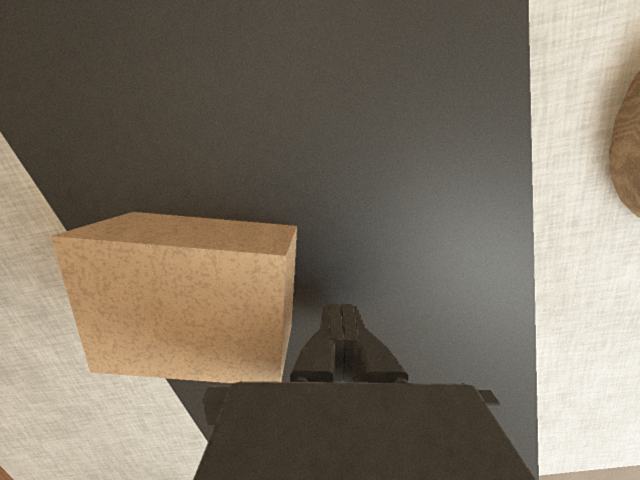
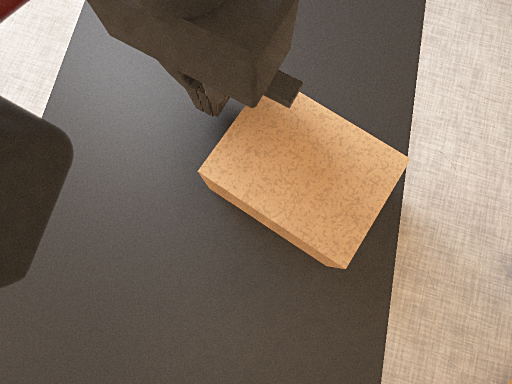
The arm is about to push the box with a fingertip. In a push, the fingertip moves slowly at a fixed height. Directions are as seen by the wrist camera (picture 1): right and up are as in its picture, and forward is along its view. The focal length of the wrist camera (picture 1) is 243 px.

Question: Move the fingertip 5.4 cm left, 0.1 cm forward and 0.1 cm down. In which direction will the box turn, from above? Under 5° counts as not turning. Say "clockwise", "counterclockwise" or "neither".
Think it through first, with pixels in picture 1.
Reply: The push goes from [339, 322] to [242, 324].
In picture 1, it goes mostly left.
The center of mass is at [201, 293]. Projected to the push's height, it's at [206, 288].
The push's line passes below the center of mass.
Pushing left, below the center of mass, turns it clockwise.
Answer: clockwise

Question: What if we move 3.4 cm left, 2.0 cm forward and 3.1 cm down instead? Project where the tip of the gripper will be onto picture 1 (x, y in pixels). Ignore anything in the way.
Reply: [284, 360]

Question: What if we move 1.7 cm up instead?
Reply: [339, 291]
